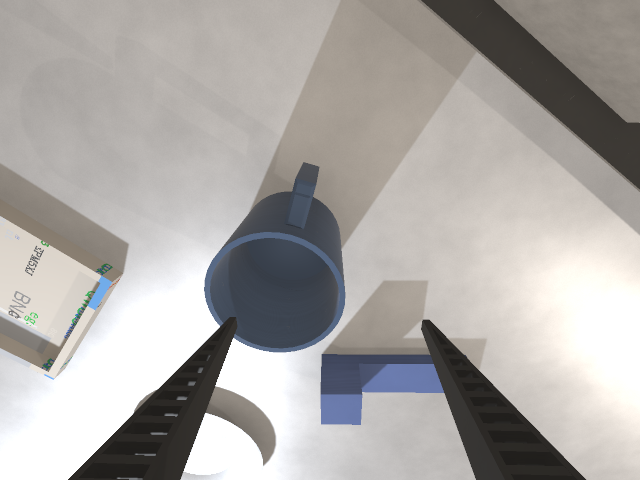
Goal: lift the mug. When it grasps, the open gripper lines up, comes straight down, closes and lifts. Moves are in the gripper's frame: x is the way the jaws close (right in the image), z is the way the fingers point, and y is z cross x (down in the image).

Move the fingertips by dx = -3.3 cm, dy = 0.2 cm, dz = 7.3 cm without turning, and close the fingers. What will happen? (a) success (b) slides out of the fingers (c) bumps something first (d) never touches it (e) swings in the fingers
a
